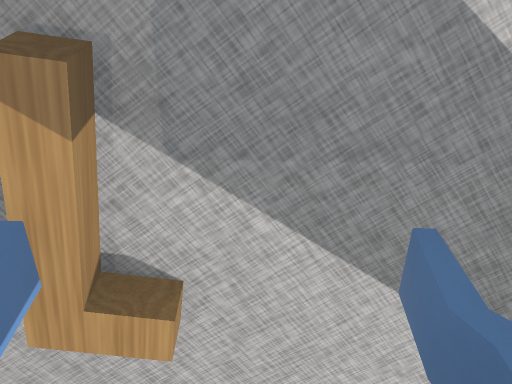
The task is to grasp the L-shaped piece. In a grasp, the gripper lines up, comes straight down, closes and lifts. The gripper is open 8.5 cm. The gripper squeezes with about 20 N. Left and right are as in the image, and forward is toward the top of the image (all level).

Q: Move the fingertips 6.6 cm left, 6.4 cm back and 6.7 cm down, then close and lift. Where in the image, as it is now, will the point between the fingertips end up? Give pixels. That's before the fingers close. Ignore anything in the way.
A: [79, 275]

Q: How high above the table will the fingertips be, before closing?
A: 1.7 cm

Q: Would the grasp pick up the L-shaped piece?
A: Yes
